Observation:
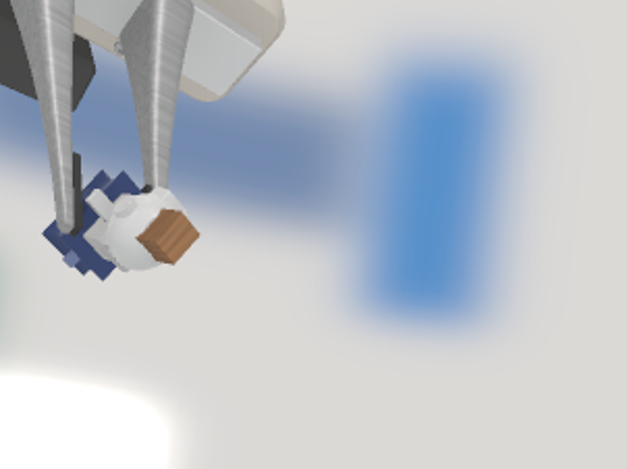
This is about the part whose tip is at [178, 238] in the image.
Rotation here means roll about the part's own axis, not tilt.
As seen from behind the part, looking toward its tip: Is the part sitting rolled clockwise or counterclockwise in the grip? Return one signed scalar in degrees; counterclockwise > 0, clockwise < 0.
27
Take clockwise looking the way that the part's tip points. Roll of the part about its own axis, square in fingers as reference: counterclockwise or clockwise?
Counterclockwise
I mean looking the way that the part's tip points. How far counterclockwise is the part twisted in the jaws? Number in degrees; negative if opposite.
27
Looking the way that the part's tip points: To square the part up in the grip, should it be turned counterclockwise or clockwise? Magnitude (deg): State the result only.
27° clockwise
